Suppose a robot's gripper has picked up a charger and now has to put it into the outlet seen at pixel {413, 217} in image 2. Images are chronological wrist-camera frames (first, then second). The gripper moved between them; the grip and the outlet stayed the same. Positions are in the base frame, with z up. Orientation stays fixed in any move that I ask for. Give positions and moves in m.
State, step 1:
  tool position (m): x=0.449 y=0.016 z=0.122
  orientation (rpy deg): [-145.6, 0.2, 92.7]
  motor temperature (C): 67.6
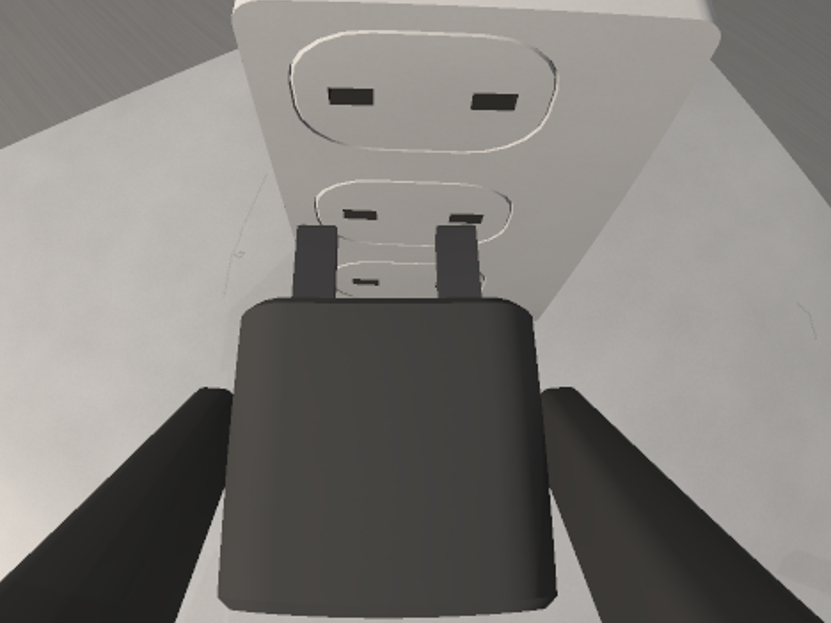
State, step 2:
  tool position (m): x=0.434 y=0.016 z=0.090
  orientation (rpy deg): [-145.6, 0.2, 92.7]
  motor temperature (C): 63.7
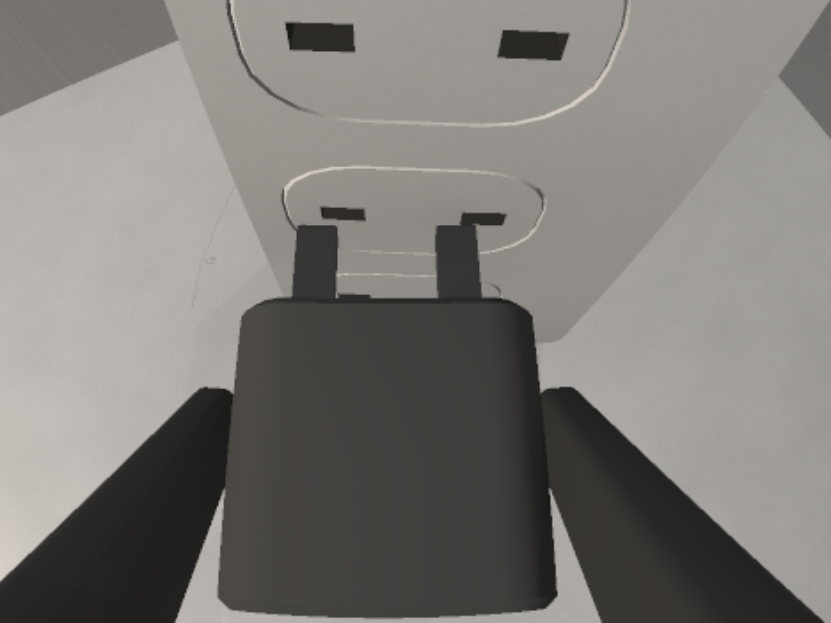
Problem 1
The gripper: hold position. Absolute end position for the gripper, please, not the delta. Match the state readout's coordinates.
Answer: x=0.434 y=0.016 z=0.090
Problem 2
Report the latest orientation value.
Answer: [-145.6, 0.2, 92.7]
